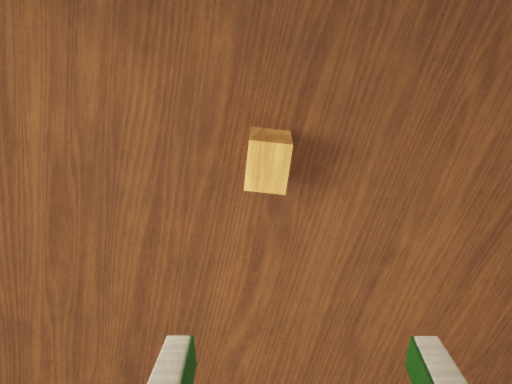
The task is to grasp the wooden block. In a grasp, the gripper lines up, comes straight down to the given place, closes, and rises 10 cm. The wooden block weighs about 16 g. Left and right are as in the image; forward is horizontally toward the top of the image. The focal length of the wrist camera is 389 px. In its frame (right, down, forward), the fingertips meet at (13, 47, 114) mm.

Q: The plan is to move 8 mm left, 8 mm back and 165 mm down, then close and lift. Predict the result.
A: It's held firmly, and lifts cleanly.
